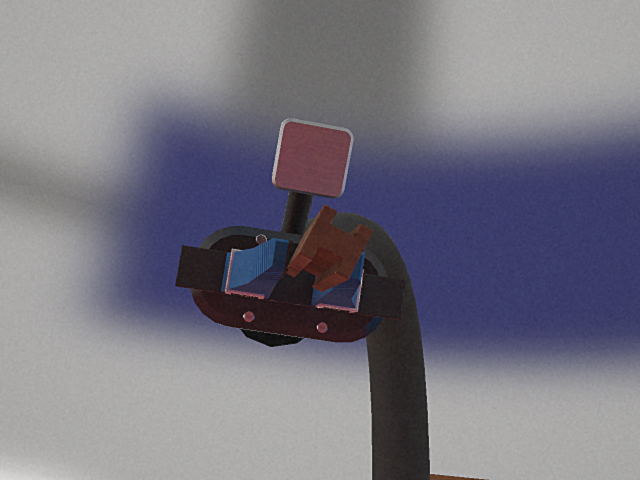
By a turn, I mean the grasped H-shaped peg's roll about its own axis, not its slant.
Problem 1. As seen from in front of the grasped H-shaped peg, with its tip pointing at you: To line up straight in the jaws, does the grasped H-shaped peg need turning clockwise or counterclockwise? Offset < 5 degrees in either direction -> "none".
counterclockwise
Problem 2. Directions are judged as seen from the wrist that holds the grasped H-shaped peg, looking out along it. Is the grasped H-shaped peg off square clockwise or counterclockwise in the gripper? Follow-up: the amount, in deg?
counterclockwise, 19 degrees
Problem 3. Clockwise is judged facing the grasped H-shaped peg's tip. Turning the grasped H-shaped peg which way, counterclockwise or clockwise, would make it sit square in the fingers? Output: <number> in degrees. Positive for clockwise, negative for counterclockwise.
-19
